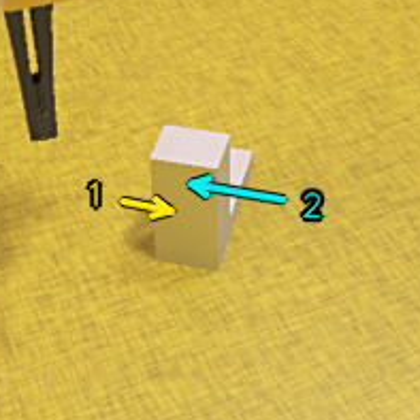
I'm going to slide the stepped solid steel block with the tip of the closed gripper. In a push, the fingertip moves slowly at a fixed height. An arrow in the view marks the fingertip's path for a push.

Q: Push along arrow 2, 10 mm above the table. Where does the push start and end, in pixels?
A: From (283, 199) to (191, 184)

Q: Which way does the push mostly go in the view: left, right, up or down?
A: left

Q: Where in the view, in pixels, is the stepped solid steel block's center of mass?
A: (198, 195)

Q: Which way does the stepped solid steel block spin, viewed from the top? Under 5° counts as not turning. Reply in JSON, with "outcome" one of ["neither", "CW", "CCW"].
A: {"outcome": "CCW"}
